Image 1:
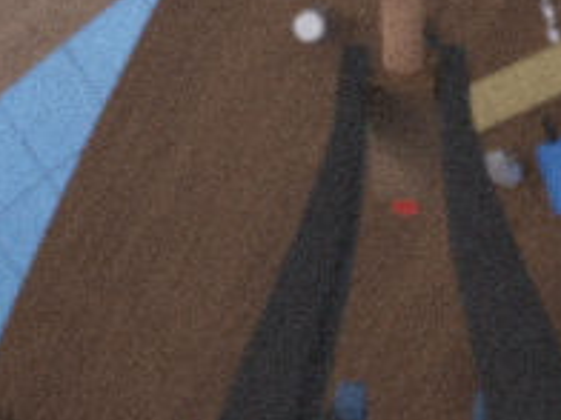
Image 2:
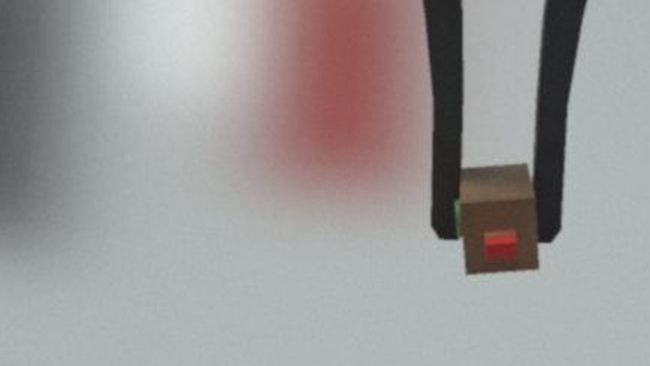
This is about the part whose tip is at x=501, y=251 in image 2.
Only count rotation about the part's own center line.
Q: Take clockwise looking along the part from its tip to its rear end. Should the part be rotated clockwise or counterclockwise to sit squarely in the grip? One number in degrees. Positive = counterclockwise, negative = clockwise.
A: -6
